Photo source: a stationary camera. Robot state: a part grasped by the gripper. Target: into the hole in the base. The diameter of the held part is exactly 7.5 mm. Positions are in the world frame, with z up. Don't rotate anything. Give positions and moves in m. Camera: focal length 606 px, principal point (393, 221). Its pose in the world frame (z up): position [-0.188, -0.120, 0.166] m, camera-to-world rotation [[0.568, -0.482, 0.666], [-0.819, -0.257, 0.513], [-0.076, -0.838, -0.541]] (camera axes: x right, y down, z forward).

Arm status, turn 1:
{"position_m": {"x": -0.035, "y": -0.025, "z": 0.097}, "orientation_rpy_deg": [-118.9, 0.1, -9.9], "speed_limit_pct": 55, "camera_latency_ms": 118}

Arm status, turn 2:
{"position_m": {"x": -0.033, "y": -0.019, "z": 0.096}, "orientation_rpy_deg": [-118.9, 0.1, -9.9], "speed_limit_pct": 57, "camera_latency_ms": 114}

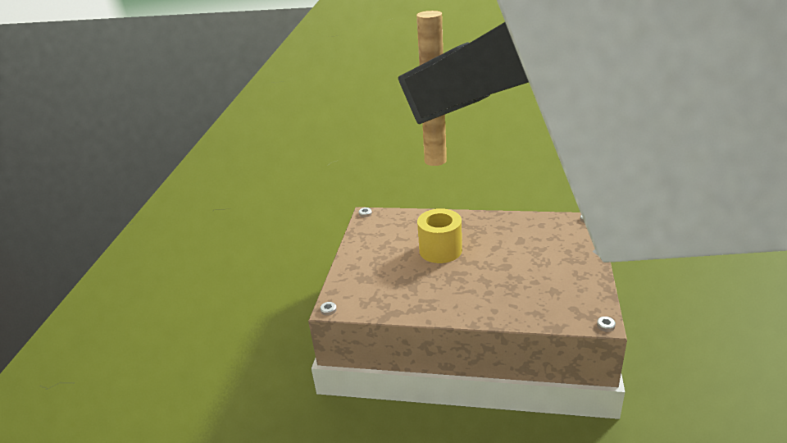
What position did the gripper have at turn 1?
{"x": -0.035, "y": -0.025, "z": 0.097}
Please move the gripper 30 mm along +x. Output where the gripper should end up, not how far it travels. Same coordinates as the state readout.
{"x": -0.003, "y": -0.019, "z": 0.096}
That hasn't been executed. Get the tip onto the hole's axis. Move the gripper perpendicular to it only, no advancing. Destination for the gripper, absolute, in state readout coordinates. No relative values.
{"x": -0.032, "y": -0.019, "z": 0.096}
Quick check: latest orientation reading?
[-118.9, 0.1, -9.9]
